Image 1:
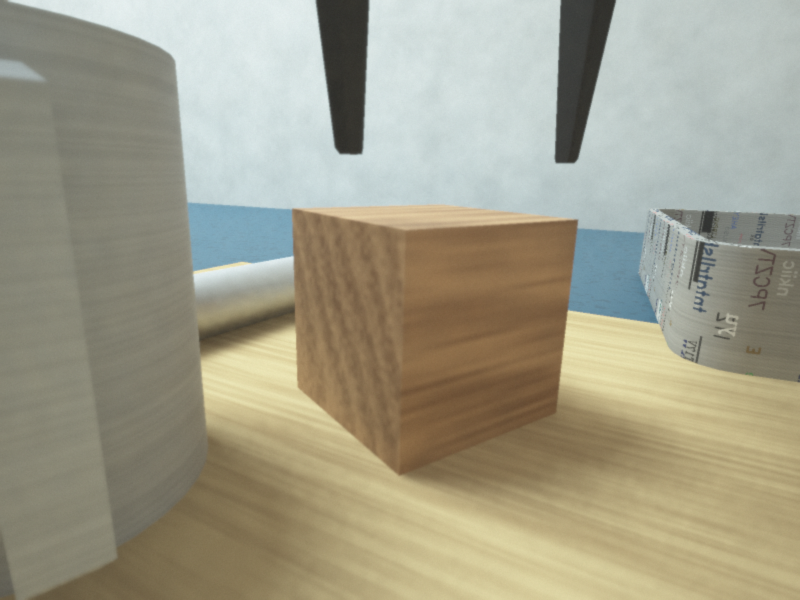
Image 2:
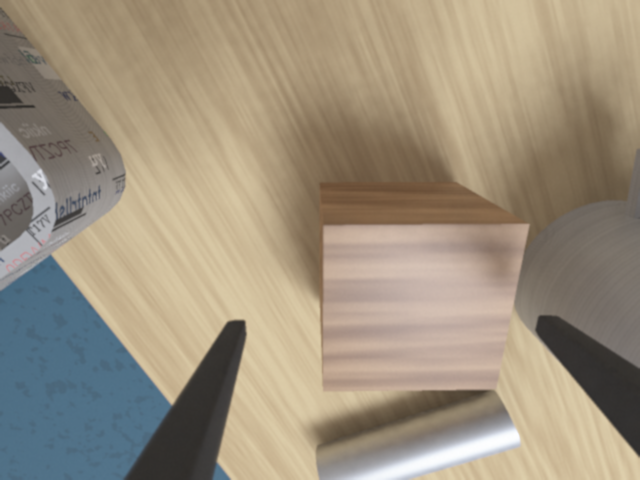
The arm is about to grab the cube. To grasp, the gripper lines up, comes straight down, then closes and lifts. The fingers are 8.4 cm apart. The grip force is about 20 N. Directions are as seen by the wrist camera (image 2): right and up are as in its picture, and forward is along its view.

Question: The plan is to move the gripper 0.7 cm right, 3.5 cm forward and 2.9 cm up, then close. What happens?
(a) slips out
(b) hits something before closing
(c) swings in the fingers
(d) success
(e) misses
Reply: d

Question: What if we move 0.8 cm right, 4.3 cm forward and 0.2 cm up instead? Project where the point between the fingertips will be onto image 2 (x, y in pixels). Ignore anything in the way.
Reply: (390, 296)

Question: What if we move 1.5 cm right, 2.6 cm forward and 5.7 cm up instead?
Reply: (421, 149)

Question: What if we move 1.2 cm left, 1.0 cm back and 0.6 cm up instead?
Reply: (352, 310)

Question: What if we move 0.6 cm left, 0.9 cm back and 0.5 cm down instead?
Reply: (376, 353)

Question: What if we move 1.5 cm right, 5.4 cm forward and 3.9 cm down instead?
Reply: (404, 389)

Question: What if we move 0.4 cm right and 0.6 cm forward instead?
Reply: (400, 321)

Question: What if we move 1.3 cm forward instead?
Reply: (384, 316)
